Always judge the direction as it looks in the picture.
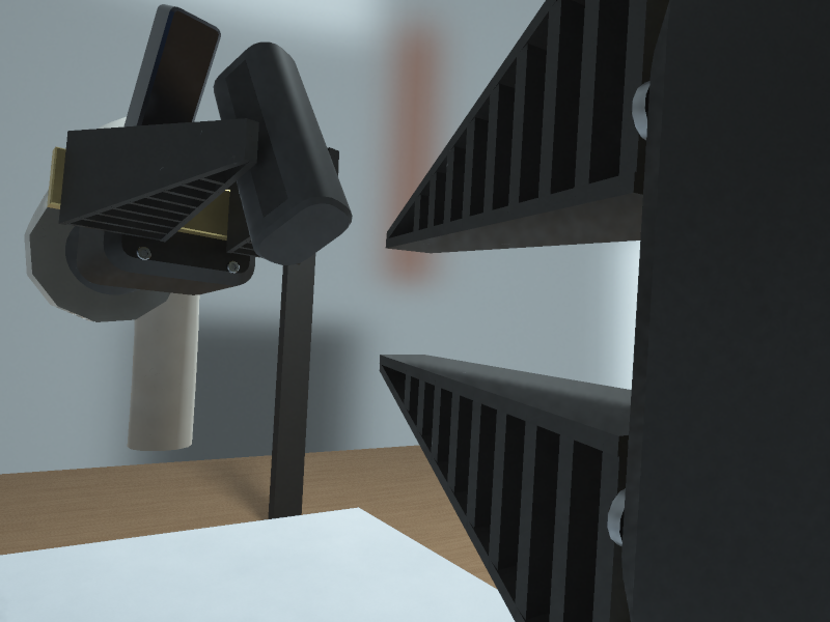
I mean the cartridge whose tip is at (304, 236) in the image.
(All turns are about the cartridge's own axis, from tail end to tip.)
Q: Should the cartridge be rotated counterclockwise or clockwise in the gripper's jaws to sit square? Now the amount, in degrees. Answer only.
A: Counterclockwise, 19 degrees
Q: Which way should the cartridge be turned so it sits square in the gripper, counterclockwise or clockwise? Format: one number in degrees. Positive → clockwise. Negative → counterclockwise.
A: -19
